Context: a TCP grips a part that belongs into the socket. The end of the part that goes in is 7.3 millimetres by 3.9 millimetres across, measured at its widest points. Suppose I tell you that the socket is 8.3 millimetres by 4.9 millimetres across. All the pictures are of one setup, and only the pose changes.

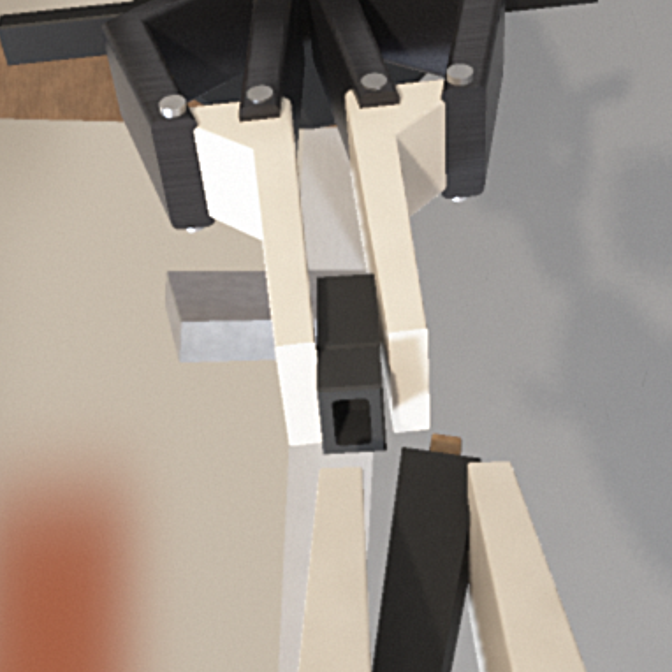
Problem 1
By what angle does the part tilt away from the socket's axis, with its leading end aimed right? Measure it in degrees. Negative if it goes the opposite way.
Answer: 13

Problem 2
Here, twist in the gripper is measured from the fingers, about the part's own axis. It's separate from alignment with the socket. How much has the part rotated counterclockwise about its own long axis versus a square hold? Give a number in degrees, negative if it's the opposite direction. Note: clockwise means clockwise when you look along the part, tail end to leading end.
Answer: 0

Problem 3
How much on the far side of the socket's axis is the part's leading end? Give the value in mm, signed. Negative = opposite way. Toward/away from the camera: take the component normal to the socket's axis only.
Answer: 5

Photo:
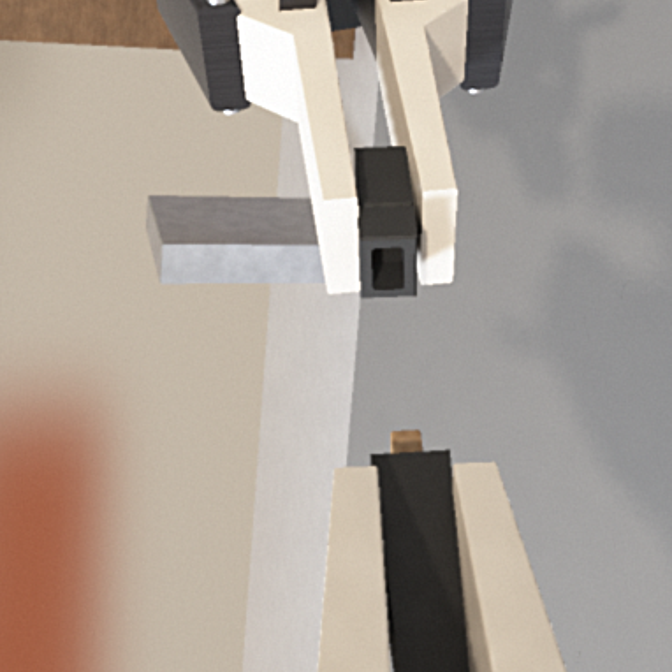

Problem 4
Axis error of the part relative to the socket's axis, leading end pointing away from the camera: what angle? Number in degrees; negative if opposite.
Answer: 0

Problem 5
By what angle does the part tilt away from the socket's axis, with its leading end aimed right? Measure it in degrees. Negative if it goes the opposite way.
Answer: -1

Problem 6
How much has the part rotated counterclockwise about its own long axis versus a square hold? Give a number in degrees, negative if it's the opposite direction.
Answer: 0

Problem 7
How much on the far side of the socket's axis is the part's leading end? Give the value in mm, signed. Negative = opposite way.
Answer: 8

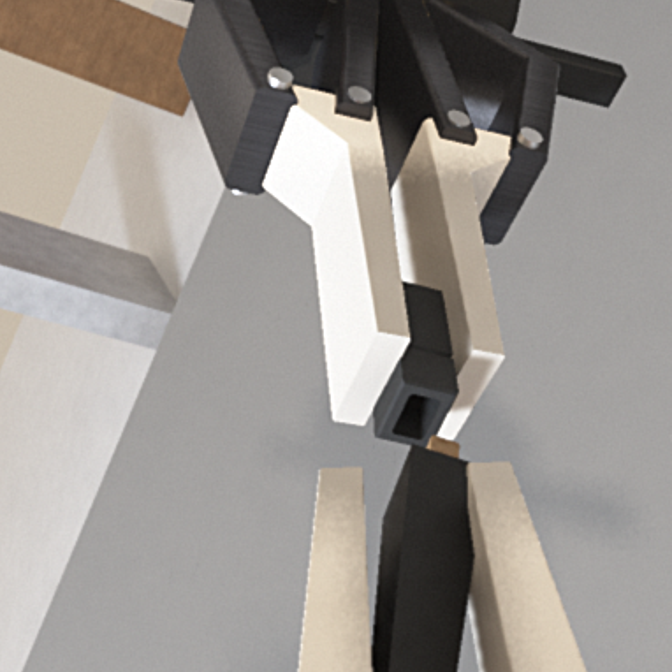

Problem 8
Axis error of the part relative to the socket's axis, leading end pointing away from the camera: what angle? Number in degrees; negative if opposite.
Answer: 3

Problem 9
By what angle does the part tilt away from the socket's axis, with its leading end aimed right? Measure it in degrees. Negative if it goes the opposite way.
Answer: 11

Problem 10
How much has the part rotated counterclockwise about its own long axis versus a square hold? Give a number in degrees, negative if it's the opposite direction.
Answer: -16

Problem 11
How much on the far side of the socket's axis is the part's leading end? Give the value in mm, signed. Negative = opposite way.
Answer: -5

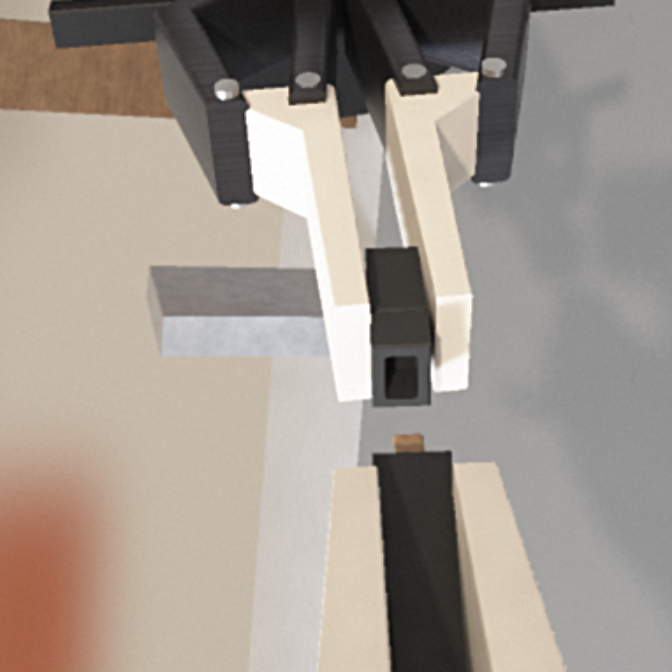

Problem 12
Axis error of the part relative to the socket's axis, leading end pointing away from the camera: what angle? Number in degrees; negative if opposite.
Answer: 0

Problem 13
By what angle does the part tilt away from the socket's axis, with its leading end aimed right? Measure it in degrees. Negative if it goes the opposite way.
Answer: 0

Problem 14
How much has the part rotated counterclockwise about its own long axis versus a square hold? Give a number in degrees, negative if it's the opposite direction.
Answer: 0

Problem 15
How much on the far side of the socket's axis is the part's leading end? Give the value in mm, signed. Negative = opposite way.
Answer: 0

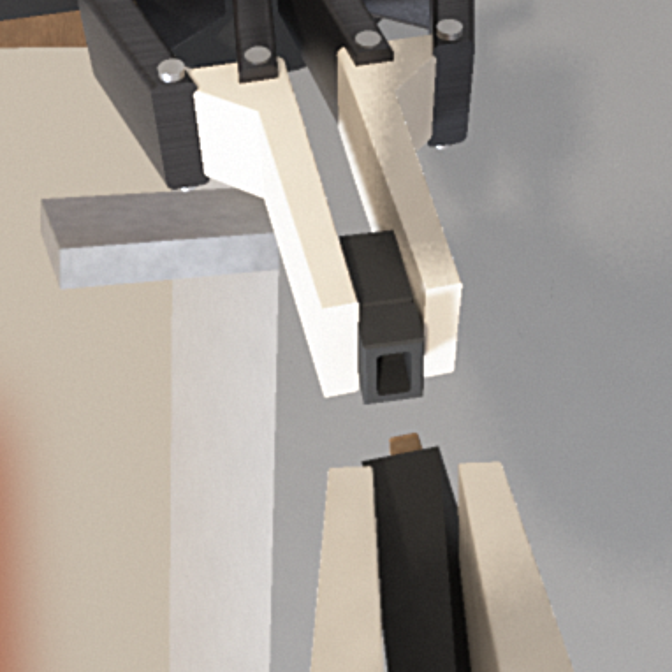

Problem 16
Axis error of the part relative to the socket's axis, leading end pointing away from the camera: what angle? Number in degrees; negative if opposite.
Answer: 6

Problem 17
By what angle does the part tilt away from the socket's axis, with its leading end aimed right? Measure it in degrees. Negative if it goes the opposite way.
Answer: 6

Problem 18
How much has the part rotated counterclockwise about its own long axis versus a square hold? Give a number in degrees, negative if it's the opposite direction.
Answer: 13

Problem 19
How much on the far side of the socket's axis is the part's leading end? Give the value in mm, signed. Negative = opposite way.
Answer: 3

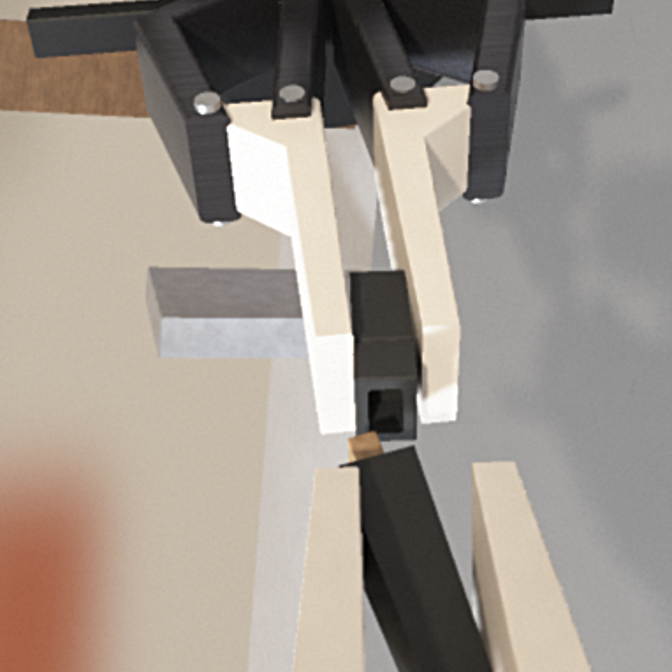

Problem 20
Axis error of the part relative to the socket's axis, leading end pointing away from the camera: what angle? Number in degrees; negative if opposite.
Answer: -5

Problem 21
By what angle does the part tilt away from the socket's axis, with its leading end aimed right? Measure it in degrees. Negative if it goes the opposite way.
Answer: -16

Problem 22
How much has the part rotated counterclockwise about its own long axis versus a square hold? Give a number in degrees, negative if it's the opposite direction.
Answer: -1

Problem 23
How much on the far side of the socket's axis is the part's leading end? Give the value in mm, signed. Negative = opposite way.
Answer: 0

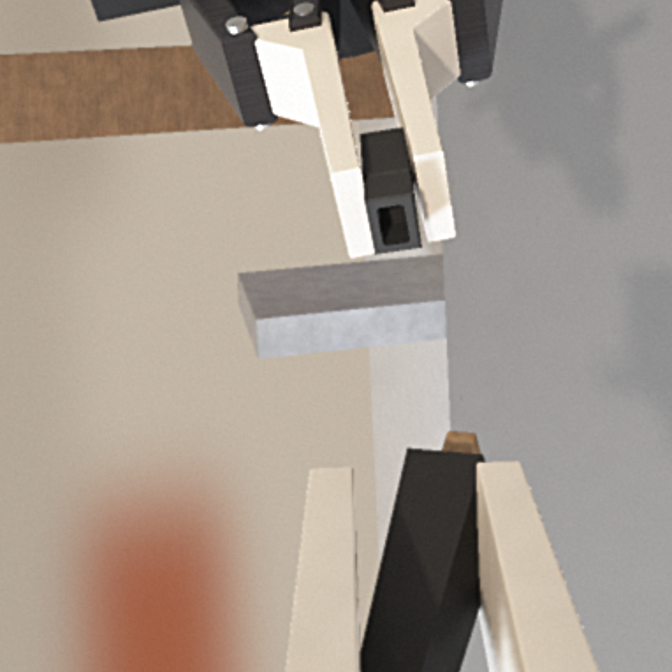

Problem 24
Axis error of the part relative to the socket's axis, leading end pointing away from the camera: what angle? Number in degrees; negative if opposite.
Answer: -2

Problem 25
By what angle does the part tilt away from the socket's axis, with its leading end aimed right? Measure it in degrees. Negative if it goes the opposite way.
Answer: 20

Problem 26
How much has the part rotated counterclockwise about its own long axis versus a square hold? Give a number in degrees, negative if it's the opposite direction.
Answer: 14

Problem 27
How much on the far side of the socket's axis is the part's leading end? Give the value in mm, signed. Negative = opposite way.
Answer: 0

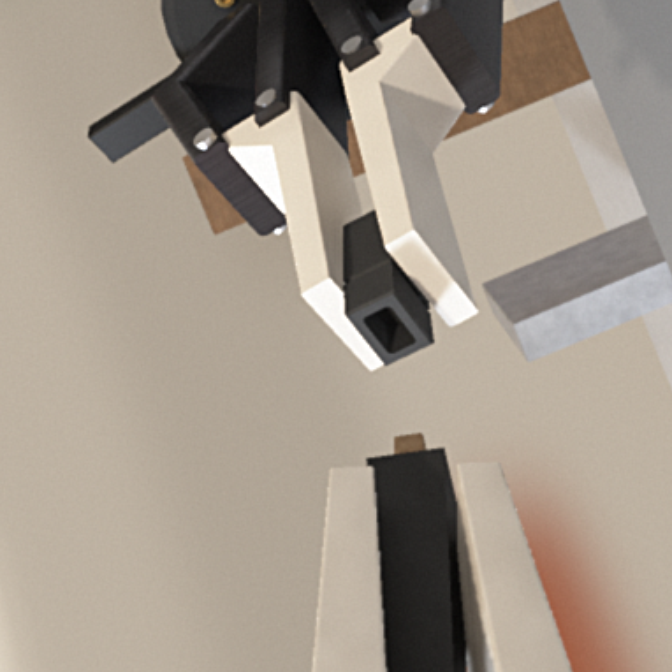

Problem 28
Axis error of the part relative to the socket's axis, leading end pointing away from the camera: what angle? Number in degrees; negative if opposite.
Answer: -1

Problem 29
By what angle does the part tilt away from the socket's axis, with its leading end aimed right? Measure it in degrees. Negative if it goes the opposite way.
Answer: 1

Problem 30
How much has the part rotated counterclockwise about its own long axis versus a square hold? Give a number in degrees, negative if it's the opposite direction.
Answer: 10

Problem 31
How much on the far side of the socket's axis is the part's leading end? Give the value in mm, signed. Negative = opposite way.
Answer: 3
